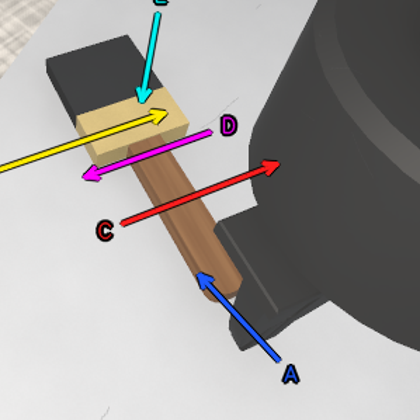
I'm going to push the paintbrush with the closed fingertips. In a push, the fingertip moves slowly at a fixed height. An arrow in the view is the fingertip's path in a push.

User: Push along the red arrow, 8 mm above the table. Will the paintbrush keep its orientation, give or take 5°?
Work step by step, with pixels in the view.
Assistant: The push goes from [122, 223] to [276, 164].
In the view, it goes mostly right.
The center of mass is at [134, 131].
The push's line passes below the center of mass.
Pushing right, below the center of mass, turns it counterclockwise.
Answer: No.
